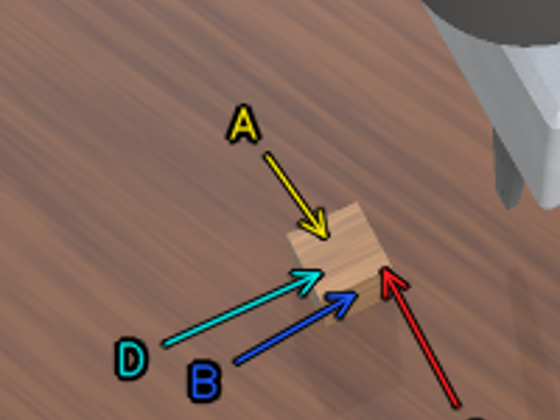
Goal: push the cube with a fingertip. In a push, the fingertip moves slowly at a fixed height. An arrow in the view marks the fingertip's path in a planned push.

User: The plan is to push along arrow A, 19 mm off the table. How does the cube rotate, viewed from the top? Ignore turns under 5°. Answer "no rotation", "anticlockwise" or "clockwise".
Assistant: no rotation

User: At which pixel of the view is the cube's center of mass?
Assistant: (341, 264)

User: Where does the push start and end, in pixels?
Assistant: From (267, 156) to (324, 235)
